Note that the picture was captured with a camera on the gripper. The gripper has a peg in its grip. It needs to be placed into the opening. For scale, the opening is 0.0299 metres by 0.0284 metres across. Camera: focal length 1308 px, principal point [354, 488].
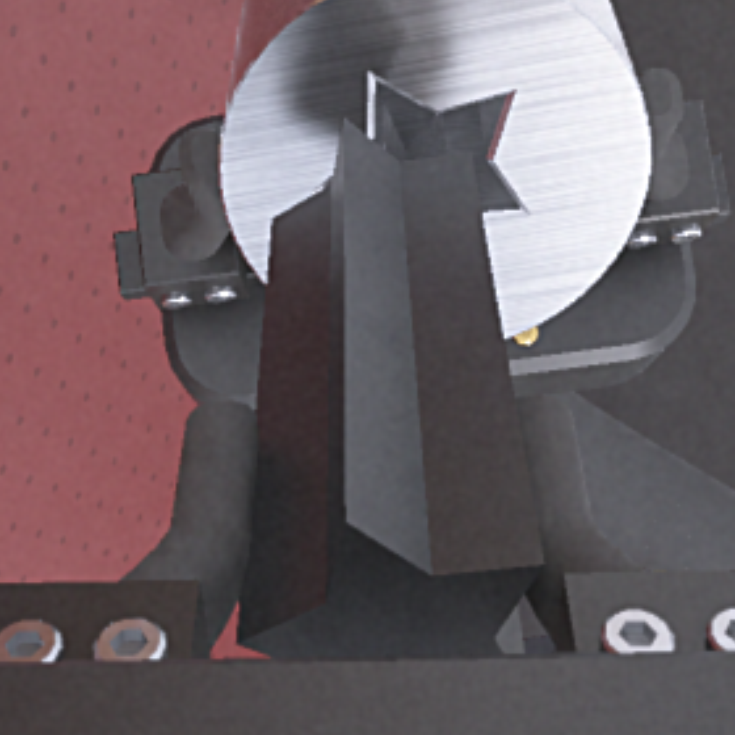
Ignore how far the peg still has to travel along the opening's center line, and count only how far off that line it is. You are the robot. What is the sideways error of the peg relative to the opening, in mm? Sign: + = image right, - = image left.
-6.8 mm

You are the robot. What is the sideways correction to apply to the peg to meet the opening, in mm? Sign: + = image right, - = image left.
+6.8 mm

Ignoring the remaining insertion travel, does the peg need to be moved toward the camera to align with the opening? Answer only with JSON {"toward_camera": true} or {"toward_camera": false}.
{"toward_camera": false}

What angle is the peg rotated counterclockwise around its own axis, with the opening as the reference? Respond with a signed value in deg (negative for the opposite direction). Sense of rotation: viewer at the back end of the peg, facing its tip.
-10

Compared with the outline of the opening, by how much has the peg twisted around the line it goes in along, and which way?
Clockwise, 10°.

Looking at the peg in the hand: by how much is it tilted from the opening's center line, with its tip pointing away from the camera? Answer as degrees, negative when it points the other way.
3

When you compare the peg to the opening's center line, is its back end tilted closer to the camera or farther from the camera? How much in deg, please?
Closer, 3°

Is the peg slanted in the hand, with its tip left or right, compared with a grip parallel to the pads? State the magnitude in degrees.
Left, 1°

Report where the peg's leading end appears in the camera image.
[380, 215]

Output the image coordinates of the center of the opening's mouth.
[427, 172]

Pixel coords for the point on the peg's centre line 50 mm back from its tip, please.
[392, 439]

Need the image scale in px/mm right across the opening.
6.9

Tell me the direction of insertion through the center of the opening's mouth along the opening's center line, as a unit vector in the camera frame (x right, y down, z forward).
[0.00, -0.68, 0.74]

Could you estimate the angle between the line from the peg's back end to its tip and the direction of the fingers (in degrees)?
3°

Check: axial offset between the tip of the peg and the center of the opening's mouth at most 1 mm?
No

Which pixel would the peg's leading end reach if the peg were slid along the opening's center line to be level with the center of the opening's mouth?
[379, 162]

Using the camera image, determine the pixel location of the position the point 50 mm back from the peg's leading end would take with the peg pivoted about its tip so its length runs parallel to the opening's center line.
[387, 459]

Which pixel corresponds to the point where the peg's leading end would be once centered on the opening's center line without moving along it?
[431, 225]

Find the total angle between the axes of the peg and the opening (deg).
3°
